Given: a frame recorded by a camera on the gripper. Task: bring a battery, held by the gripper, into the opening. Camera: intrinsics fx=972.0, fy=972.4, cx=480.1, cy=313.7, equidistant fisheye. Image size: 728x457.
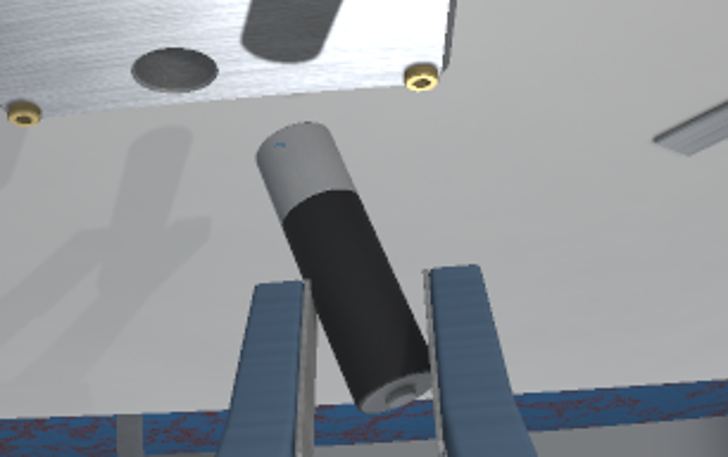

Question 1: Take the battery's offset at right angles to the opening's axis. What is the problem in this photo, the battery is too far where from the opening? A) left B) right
B

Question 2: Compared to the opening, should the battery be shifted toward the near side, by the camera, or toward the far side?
Toward the near side, 3.3 mm.

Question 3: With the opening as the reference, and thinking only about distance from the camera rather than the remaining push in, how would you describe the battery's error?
Further from the camera than the target

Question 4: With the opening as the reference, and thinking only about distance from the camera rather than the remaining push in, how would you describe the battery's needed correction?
Closer to the camera

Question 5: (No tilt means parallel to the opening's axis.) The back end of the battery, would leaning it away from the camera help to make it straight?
Yes

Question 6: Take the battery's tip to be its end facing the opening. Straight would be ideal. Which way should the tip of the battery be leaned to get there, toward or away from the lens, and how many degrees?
Toward the lens, 10°

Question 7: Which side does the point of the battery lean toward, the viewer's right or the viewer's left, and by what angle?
The viewer's left, 16°

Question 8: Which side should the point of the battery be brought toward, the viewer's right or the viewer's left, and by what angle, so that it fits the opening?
The viewer's right, 16°

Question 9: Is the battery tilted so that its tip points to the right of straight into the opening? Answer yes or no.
no
